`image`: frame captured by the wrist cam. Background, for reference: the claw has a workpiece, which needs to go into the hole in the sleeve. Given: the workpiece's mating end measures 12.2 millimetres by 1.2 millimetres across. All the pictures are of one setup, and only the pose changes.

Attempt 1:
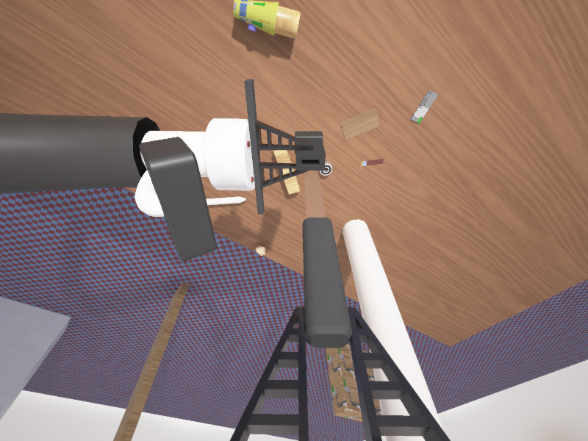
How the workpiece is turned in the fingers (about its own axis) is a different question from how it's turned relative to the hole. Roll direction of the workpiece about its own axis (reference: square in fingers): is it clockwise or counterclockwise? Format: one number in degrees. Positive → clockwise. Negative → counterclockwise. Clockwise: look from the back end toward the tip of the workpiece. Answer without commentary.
0
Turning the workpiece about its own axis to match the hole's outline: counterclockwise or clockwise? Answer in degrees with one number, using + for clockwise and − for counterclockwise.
0
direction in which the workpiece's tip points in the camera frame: [0.01, -0.58, 0.81]

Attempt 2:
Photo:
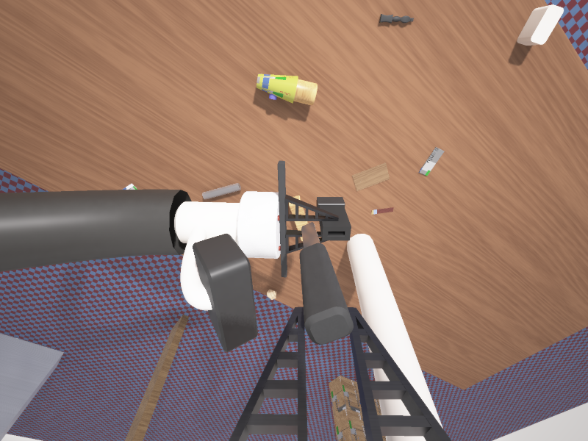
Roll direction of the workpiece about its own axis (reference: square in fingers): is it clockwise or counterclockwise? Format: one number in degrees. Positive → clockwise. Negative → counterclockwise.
-24
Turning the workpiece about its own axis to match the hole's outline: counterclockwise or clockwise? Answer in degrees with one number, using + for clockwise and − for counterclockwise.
23
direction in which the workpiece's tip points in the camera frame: [-0.01, -0.25, 0.97]

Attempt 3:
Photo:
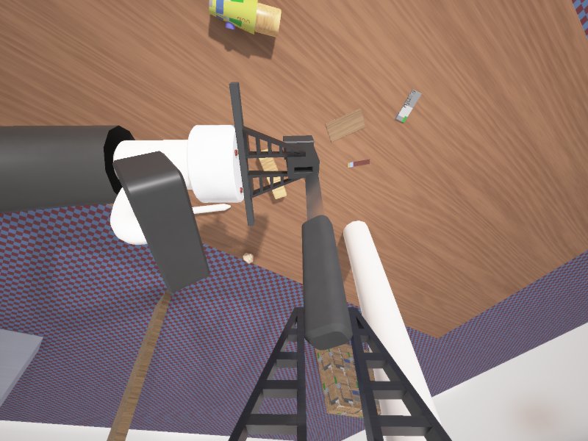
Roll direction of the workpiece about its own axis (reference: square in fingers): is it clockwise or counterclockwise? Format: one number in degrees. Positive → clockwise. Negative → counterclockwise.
-32
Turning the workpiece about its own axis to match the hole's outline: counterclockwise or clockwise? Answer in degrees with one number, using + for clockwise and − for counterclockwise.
32
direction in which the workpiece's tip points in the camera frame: [0.01, -0.58, 0.81]

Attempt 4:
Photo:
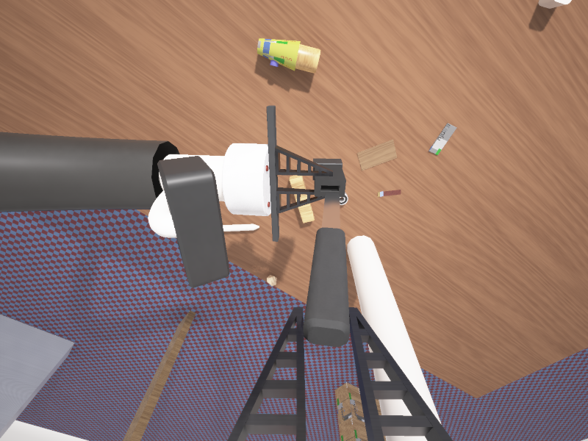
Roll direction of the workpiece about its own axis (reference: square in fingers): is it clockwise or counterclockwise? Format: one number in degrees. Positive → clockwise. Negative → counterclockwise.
0
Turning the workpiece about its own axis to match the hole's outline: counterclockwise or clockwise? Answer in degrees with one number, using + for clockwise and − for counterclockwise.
0
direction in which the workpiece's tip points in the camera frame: [0.15, -0.46, 0.87]

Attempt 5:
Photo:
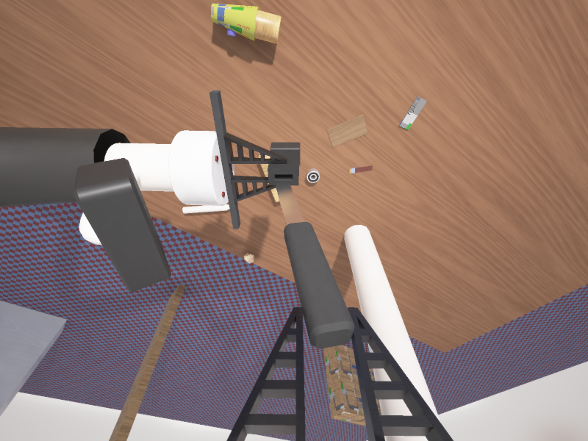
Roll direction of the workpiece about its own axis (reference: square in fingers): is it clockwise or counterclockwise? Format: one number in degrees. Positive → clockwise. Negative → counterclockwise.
0
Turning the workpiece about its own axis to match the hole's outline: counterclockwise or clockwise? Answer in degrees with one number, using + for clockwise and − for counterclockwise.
0
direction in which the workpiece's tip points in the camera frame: [-0.17, -0.53, 0.83]

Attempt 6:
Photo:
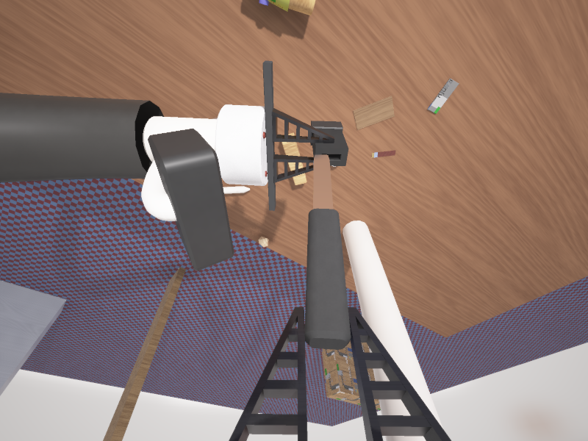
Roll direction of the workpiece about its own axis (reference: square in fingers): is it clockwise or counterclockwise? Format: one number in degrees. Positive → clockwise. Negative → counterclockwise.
0
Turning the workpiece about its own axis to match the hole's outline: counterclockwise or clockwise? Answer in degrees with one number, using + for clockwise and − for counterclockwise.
2
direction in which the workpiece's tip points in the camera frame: [0.06, -0.68, 0.73]

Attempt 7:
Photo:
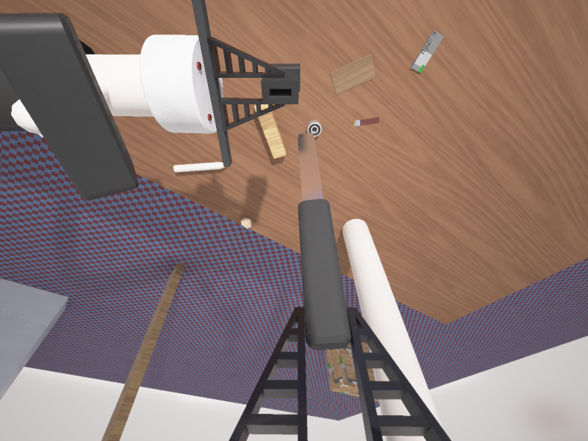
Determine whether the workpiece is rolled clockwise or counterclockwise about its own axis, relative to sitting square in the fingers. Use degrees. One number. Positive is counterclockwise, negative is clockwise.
6
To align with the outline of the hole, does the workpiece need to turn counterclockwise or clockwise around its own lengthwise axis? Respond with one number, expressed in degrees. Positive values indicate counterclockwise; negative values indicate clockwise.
-7
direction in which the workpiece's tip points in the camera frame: [-0.03, -0.78, 0.63]

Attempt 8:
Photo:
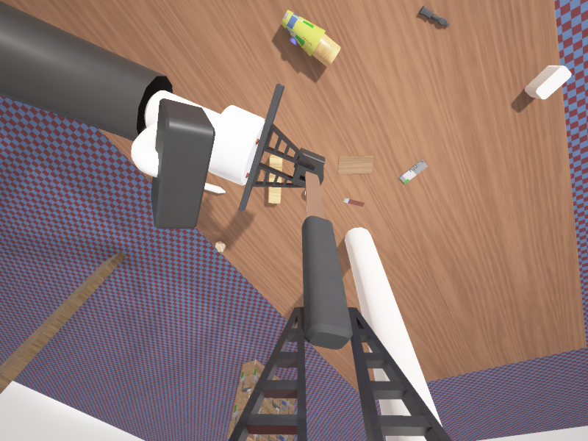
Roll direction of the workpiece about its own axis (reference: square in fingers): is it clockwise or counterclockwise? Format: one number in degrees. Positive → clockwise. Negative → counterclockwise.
20
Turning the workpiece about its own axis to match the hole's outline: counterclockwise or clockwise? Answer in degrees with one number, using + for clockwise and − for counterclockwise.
1
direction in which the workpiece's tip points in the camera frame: [0.01, -0.58, 0.81]
